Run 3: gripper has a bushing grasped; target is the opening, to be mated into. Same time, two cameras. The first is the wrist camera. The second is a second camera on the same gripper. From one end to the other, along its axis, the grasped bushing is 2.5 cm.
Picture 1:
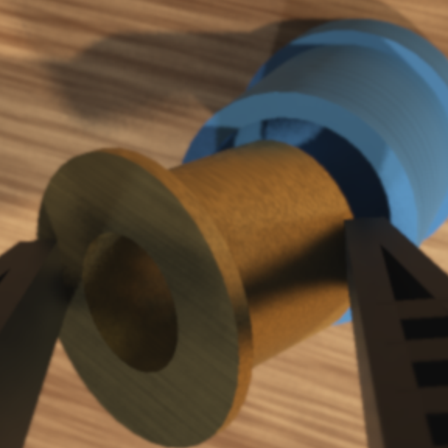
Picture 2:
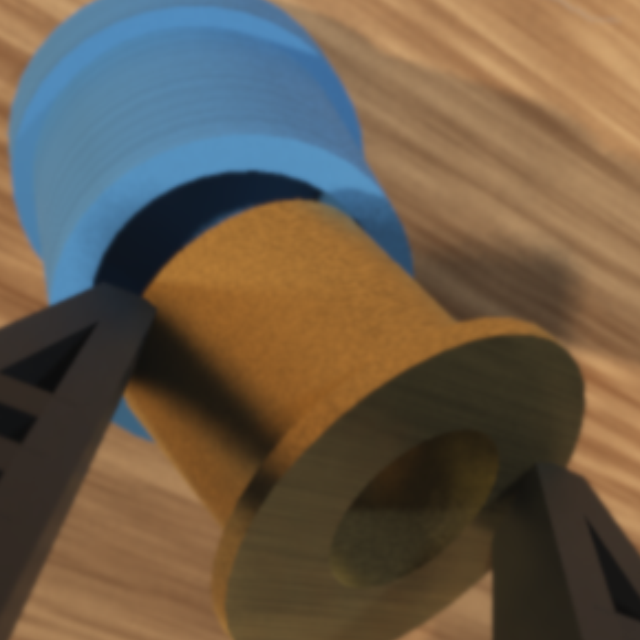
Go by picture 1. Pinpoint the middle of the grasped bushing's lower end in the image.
(282, 237)
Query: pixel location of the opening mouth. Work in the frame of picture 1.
(292, 214)
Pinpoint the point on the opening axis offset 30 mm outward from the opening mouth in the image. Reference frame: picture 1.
(202, 321)
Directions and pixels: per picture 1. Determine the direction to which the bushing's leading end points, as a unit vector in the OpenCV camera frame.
[0.68, -0.27, 0.68]
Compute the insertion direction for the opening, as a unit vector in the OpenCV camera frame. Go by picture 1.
[0.32, -0.36, 0.87]
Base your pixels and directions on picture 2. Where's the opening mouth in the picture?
(238, 303)
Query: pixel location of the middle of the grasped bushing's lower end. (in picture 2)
(250, 323)
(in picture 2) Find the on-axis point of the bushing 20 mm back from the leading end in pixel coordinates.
(382, 471)
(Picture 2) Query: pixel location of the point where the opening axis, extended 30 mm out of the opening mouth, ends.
(309, 506)
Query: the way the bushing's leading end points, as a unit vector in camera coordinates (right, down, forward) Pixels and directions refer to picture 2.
[-0.59, -0.60, 0.54]
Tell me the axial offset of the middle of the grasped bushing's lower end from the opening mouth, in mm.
5.2 mm
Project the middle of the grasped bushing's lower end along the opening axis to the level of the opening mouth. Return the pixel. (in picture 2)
(240, 293)
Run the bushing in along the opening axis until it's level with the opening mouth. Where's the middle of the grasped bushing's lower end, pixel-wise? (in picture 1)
(295, 221)
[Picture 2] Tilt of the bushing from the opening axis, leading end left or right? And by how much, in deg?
left, 17°
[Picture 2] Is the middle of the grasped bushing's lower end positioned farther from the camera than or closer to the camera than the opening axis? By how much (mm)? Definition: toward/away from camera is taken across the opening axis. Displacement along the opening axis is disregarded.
closer, 0.9 mm
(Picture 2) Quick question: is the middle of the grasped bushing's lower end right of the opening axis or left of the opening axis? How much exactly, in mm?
right, 0.4 mm
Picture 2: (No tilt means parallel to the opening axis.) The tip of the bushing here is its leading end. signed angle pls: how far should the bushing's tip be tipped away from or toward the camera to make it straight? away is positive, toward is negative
+17°
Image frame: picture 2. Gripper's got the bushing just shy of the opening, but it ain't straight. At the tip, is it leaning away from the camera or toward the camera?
Toward
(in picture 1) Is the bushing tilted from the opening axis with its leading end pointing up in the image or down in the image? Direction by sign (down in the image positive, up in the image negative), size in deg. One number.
+1
